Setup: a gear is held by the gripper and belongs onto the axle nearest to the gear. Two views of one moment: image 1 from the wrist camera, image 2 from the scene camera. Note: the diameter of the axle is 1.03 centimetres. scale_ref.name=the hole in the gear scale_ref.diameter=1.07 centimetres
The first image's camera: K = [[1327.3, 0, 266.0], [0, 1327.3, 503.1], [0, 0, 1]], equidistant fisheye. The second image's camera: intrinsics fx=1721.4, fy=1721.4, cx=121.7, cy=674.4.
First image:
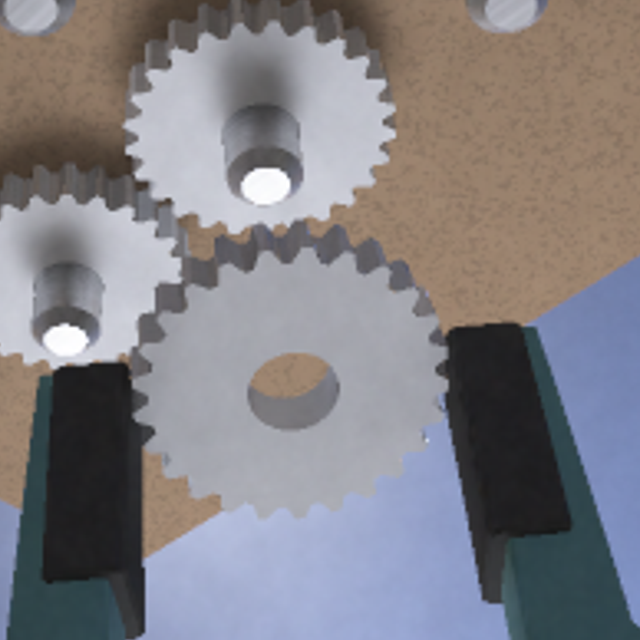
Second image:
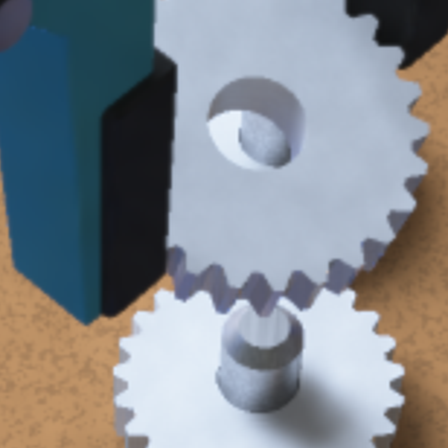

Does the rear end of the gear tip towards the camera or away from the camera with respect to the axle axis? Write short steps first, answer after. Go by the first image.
Leading end at [286, 360]
10 mm back along its center line: [296, 405]
If it were straight, that would be at [292, 424]
The difference has a component of 15.3 px towards the camera
At about 5.58 px/mm, that's 15.3 / 5.58 = 2.7 mm
Its rear end leans asin(2.7 / 10) = 16° that way, so its leading end points away from the camera
Final answer: Towards

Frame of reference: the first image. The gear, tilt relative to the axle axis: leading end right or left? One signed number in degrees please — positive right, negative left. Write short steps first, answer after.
Leading end at [286, 360]
10 mm back along its center line: [296, 405]
If it were straight, that would be at [292, 424]
The difference has a component of 5.9 px right
At about 8.72 px/mm, that's 5.9 / 8.72 = 0.7 mm
Its rear end leans asin(0.7 / 10) = 4° that way, so its leading end points left
Final answer: -4

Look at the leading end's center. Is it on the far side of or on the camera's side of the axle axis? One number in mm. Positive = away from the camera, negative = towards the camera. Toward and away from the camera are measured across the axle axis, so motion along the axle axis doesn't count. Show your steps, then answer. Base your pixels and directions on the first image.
The first image: leading end at [286, 360], axle at [266, 186]
The second image: leading end at [243, 155], axle at [264, 326]
Let g be the gap along the axis, d the offset away from the first image's camera, and s the offset to the right in the first image
s ≈ 0.4 mm
In the first image it looks 21.1 mm out along the axis: 0.65 g + 0.76 d = 21.1
In the second image it looks -4.3 mm across the axis (right is positive): -0.8 d - 0.6 s = -4.3
Solving: g = 26.5 mm, d = 5.1 mm
Final answer: +5.1
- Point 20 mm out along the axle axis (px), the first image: [276, 292]
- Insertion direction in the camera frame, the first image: [-0.06, -0.81, 0.59]
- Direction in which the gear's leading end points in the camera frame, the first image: [-0.11, -0.60, 0.79]
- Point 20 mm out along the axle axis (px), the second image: [276, 218]
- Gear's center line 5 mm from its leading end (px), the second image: [253, 133]
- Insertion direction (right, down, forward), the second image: [0.01, 0.42, 0.91]
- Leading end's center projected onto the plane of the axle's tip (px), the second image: [231, 304]
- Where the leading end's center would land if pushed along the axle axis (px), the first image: [271, 214]

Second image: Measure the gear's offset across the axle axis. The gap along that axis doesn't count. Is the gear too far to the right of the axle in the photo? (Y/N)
N

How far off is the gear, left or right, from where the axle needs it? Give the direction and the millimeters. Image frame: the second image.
4.3 mm left

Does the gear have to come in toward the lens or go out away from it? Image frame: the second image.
in

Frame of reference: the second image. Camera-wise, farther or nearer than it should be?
Farther
